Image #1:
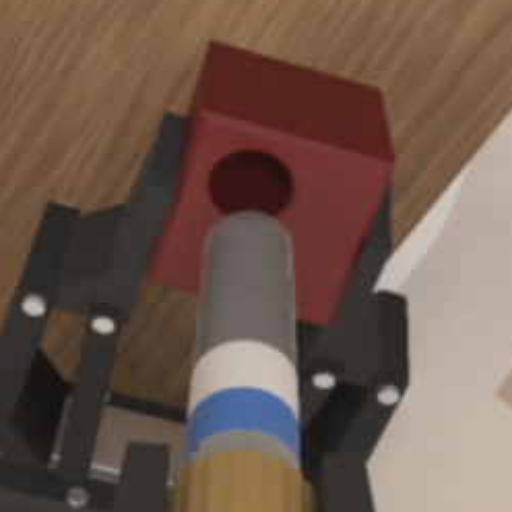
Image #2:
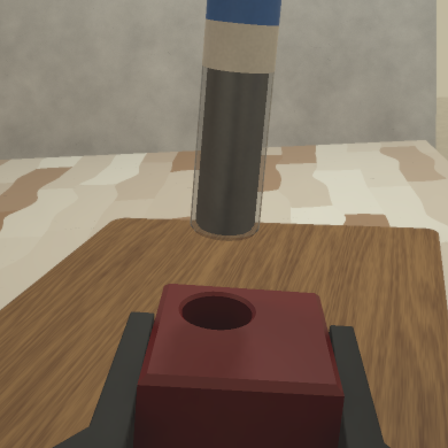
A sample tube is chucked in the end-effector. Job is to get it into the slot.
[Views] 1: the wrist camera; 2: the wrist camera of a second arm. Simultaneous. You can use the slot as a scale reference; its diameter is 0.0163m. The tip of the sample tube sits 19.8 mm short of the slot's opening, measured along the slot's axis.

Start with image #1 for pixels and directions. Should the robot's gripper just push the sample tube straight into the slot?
Yes. It's lined up and straight, so push it straight in.
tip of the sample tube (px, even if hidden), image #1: (248, 246)
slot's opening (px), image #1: (250, 189)
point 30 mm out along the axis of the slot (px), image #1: (247, 279)
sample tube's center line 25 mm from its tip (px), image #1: (245, 334)
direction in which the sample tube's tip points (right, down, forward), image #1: [-0.02, -0.42, 0.91]
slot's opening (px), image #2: (217, 309)
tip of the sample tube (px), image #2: (224, 228)
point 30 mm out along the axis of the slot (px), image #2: (228, 185)
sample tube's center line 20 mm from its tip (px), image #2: (232, 143)
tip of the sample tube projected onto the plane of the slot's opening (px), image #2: (217, 309)
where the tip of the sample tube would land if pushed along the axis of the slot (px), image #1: (250, 189)
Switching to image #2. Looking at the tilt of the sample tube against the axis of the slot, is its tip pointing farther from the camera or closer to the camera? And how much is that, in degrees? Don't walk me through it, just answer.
0 deg
